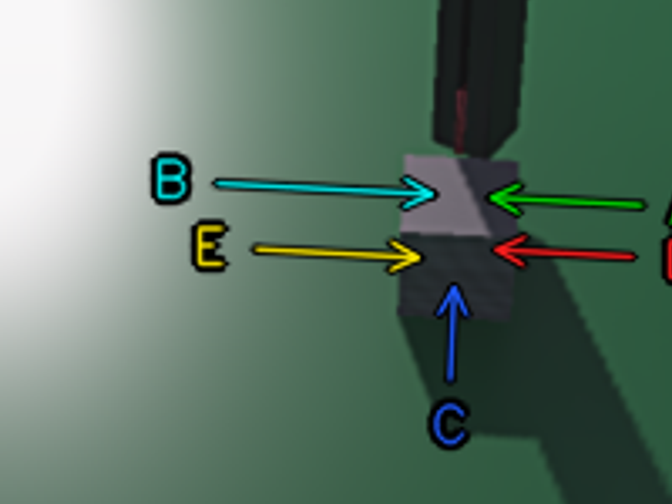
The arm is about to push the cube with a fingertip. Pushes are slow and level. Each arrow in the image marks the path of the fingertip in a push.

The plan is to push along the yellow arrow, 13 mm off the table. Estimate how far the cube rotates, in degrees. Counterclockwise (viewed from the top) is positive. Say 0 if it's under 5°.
30
